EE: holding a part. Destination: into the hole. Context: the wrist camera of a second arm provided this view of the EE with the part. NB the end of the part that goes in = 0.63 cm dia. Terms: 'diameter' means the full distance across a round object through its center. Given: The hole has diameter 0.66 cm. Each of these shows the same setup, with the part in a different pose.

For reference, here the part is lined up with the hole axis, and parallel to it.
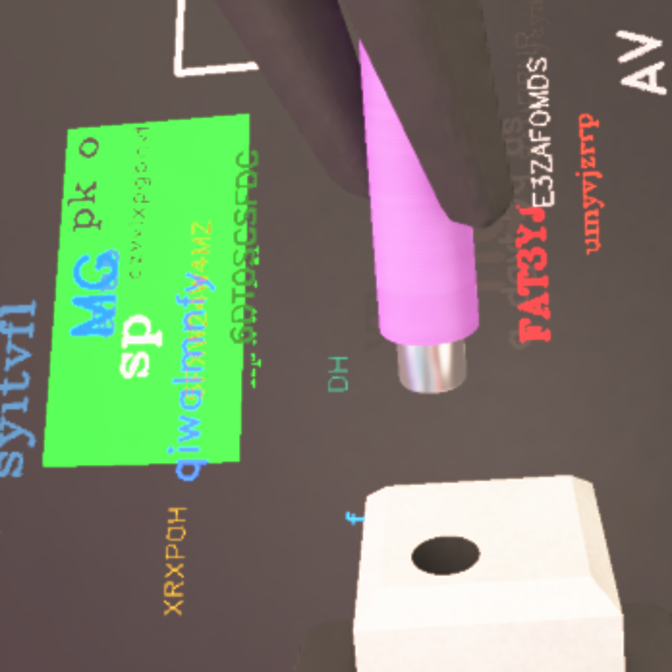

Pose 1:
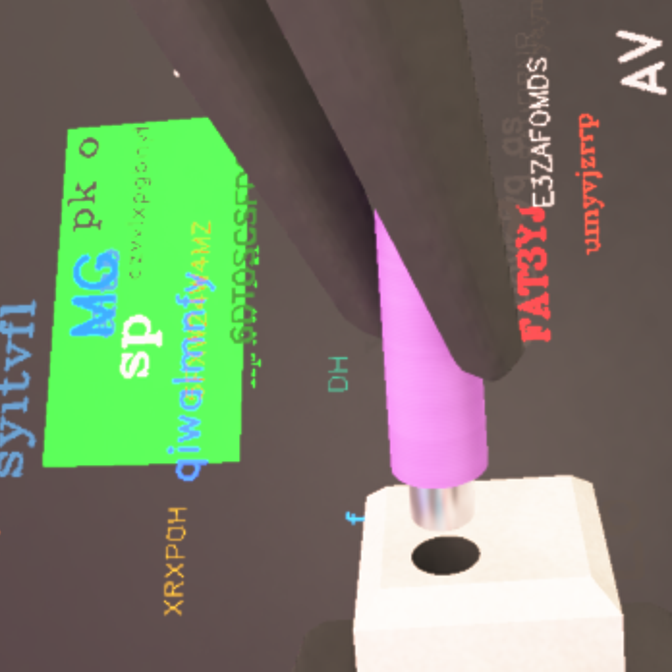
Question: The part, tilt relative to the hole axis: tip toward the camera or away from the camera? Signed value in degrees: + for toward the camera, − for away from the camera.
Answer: 0

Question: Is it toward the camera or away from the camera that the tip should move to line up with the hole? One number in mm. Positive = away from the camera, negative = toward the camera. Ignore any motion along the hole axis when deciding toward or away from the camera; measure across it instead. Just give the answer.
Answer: 0

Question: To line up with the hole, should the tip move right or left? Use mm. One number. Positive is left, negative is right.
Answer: 0
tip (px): [442, 514]
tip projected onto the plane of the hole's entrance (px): [445, 554]
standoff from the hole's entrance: 4 mm

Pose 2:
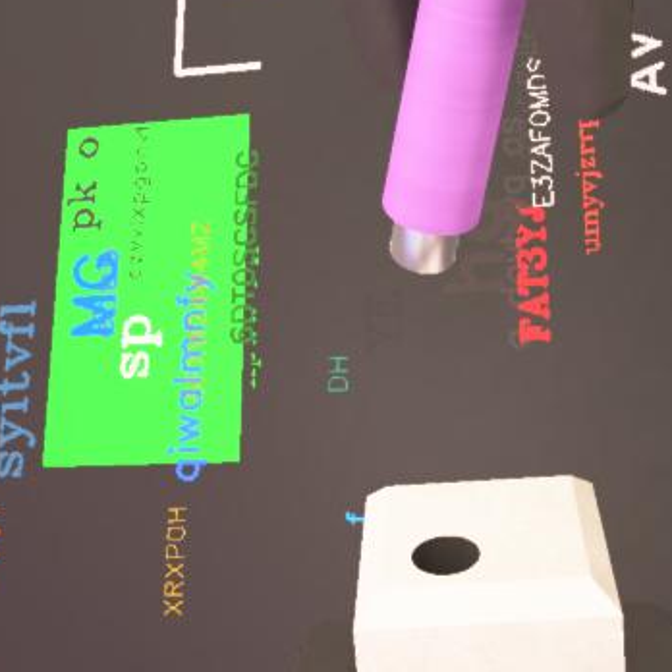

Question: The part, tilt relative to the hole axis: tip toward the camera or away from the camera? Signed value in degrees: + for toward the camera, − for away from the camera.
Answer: -15

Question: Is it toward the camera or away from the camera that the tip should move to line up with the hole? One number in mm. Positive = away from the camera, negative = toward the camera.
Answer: -5

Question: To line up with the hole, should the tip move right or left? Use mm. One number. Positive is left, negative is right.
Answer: 0
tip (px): [421, 254]
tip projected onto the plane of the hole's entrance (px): [441, 529]
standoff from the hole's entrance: 29 mm

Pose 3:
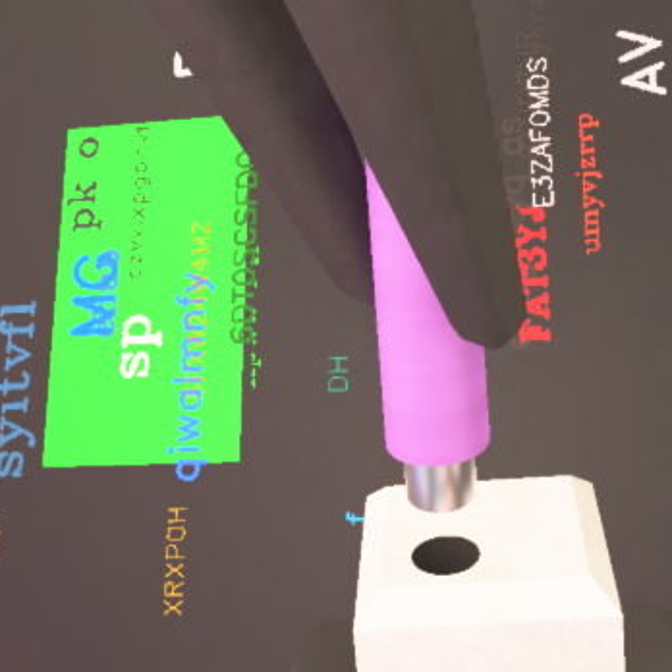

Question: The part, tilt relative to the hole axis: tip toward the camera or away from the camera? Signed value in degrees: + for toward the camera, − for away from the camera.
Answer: 0

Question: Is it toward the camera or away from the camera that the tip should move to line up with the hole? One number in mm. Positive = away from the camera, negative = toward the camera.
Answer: 7

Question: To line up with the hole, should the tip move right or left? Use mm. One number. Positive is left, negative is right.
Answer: 0
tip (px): [441, 494]
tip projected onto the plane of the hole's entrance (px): [449, 600]
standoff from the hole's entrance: 10 mm

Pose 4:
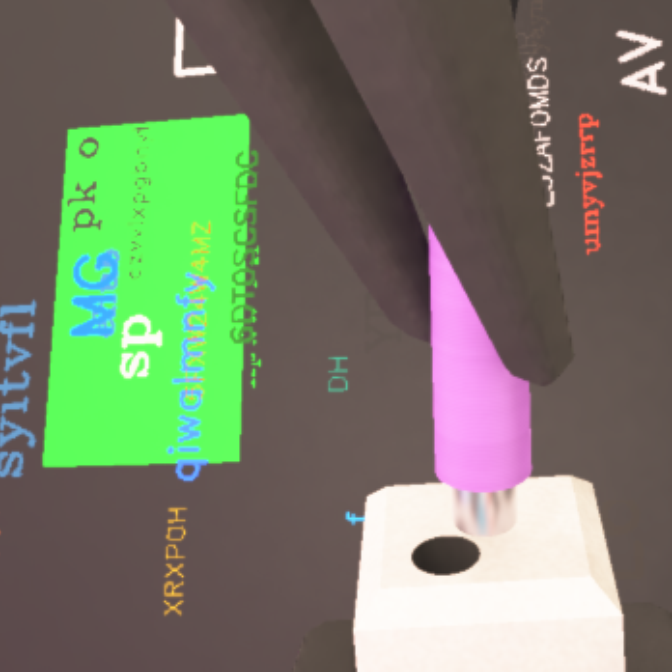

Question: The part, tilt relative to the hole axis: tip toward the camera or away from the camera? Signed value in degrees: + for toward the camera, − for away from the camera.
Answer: 2

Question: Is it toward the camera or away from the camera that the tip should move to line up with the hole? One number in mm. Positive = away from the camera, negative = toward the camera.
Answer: 0

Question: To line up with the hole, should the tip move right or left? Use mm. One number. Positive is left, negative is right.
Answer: 4
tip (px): [484, 520]
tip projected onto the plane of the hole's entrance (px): [486, 550]
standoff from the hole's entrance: 3 mm

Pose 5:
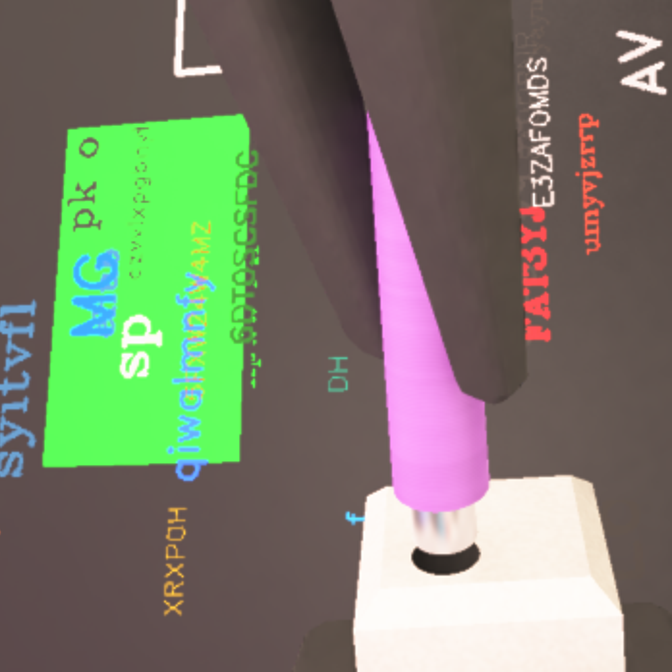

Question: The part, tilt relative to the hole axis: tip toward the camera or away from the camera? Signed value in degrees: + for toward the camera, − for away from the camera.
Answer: 0

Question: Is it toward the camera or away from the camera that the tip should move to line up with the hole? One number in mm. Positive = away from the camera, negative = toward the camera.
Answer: 0

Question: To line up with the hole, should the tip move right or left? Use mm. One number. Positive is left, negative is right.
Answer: 0
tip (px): [444, 536]
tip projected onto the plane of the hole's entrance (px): [446, 555]
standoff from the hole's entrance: 2 mm

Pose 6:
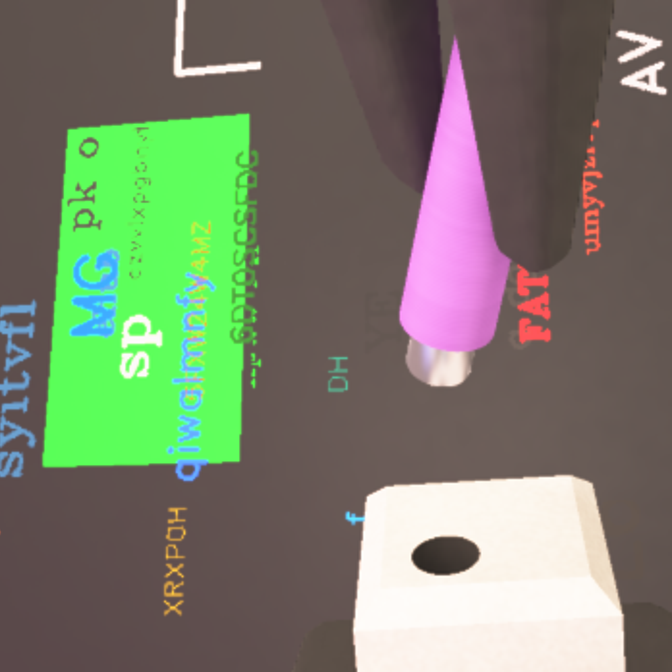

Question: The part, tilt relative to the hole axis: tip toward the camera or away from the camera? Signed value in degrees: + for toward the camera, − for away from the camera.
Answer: -14

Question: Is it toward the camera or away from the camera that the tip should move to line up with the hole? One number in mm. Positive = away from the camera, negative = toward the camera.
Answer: -4

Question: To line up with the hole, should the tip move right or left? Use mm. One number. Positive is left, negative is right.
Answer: 1
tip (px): [437, 366]
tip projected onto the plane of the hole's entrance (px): [449, 530]
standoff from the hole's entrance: 18 mm

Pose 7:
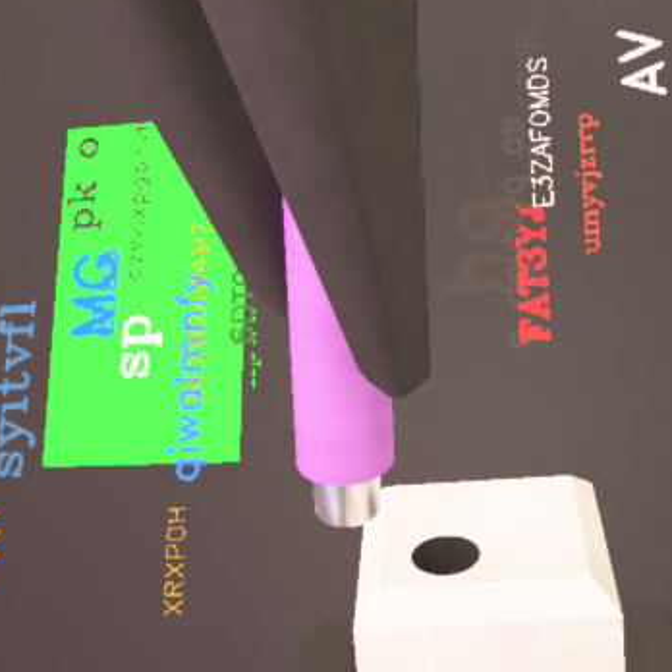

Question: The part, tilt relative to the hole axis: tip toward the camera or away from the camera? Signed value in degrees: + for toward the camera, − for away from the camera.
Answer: -2

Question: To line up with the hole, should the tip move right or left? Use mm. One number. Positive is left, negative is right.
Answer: -9
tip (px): [348, 509]
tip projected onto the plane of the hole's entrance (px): [353, 564]
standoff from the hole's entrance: 6 mm
